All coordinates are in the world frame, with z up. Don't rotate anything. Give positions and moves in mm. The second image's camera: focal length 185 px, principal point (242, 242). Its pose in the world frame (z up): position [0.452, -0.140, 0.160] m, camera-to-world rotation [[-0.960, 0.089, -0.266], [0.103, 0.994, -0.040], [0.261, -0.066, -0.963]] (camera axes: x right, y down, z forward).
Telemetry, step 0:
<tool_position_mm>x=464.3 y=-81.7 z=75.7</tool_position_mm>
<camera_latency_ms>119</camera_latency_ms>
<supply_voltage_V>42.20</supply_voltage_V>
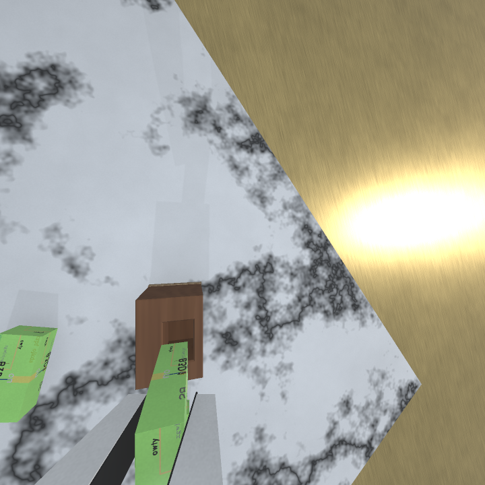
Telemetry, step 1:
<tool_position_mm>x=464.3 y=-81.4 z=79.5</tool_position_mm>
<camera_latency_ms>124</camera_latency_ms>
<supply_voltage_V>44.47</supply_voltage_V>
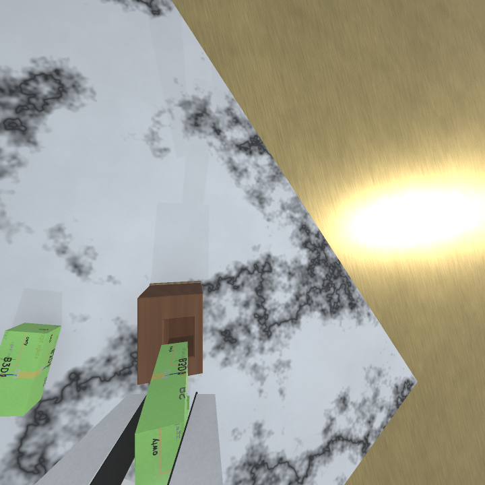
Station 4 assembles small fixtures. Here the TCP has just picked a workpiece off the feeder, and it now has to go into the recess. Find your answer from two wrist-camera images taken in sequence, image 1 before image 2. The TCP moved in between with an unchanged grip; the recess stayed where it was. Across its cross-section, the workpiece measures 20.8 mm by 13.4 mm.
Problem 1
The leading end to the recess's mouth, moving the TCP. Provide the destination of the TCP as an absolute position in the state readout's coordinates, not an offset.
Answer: x=462.7 y=-87.4 z=65.2

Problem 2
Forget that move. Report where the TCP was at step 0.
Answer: x=464.3 y=-81.7 z=75.7
